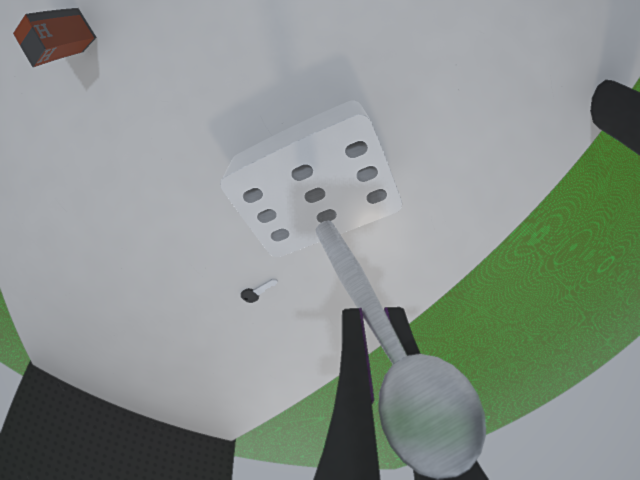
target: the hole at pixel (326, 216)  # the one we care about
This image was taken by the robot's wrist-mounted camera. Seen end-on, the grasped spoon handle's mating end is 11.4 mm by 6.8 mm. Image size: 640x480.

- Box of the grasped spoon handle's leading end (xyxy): [317, 221, 328, 229]

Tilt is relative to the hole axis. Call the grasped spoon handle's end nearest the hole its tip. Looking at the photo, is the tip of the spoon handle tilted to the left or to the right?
To the left.

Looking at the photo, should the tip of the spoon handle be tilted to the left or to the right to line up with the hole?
To the right.

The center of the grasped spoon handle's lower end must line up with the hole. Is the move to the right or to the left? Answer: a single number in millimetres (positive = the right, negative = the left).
3

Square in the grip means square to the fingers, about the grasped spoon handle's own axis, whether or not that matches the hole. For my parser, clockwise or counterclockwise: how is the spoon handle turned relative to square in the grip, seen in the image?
counterclockwise
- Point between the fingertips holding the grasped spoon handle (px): (372, 310)
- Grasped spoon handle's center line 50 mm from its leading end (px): (348, 269)
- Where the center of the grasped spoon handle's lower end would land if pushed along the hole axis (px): (321, 201)

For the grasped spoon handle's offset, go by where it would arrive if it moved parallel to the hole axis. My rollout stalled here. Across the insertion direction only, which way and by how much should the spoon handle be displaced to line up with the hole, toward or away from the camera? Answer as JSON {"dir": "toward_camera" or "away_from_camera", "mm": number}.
{"dir": "away_from_camera", "mm": 12}

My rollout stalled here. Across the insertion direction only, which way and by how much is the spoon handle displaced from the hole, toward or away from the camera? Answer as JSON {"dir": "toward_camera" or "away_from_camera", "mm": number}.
{"dir": "toward_camera", "mm": 12}
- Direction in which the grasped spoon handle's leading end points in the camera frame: [-0.22, -0.44, 0.87]
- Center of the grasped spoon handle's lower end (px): (322, 225)

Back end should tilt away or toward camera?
away

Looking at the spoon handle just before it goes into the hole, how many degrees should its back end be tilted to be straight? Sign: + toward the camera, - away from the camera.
-11°
